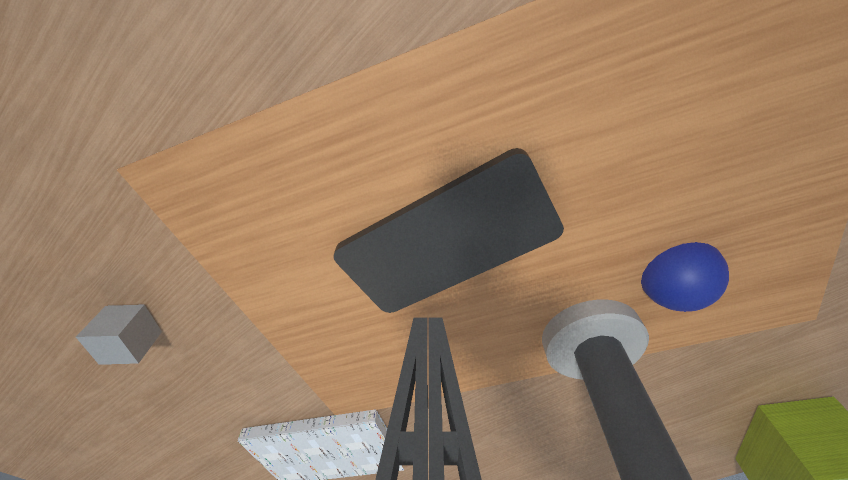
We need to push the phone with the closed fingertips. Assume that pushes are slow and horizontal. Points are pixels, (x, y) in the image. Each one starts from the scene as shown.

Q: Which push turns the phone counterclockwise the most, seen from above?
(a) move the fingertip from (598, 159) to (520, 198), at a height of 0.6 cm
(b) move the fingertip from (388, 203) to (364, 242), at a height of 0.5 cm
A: (b)
